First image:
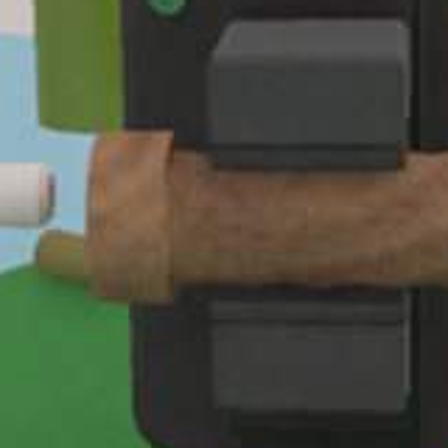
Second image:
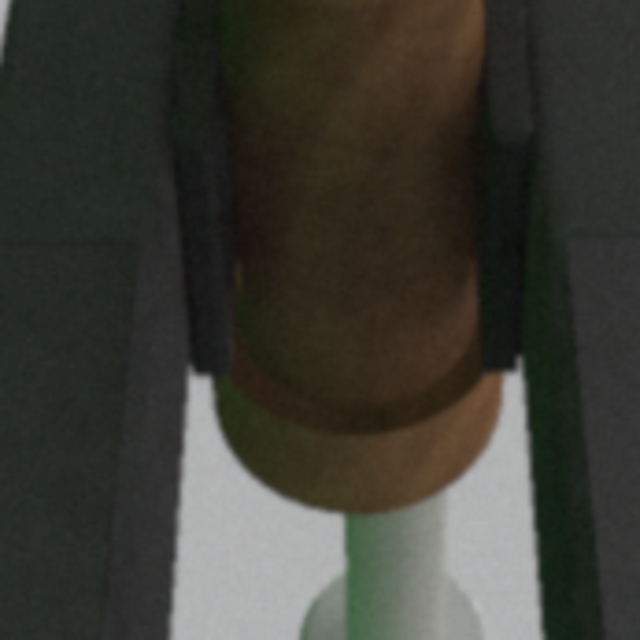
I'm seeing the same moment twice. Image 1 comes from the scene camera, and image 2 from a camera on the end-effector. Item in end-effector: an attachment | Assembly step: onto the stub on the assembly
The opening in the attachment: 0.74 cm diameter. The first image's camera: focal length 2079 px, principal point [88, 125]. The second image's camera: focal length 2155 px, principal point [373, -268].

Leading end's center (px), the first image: [98, 217]
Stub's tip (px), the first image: [51, 195]
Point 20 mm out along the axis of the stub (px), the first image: [238, 196]
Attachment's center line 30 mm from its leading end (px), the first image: [382, 219]
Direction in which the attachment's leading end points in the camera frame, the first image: [-0.99, 0.00, 0.16]
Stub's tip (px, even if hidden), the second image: [395, 434]
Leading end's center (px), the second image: [358, 387]
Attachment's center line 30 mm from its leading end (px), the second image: [352, 47]
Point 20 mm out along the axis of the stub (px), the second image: [395, 229]
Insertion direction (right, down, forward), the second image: [0.01, 0.79, 0.61]
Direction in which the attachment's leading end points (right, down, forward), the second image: [0.01, 0.79, 0.61]
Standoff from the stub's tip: 5.0 mm
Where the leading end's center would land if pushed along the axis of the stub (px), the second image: [358, 435]
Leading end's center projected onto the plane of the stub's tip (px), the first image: [52, 217]
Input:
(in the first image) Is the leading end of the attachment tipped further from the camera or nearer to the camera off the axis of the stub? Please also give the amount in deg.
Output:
0°
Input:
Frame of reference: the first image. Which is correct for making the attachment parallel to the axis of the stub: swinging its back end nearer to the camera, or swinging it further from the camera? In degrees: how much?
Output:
0°
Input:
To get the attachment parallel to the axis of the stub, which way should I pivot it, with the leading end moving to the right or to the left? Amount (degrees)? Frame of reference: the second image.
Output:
0°
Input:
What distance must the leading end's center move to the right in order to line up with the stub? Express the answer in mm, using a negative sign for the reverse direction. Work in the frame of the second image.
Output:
2.3
